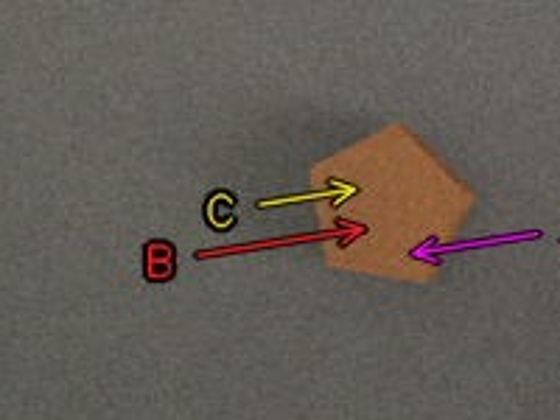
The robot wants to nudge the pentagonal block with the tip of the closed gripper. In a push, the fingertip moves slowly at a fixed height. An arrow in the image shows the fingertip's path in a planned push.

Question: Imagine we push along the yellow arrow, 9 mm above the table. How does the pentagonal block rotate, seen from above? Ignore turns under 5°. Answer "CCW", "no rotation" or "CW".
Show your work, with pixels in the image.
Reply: The push goes from [259, 204] to [354, 189].
In the image, it goes mostly right.
The center of mass is at [391, 207].
The push's line passes above the center of mass.
Pushing right, above the center of mass, turns it clockwise.
Answer: CW
